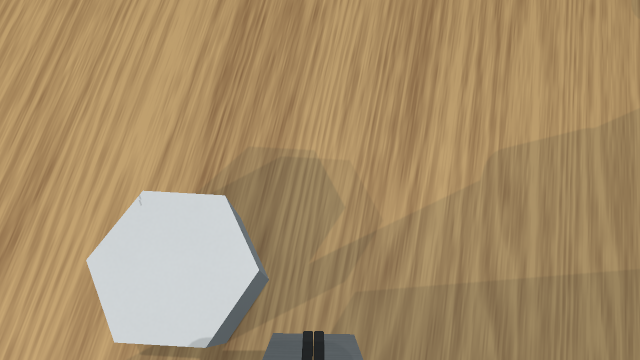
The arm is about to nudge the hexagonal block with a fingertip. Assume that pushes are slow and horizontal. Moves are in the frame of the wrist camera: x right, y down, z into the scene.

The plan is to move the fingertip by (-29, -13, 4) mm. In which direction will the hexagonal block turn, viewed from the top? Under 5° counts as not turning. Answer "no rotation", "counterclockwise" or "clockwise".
clockwise
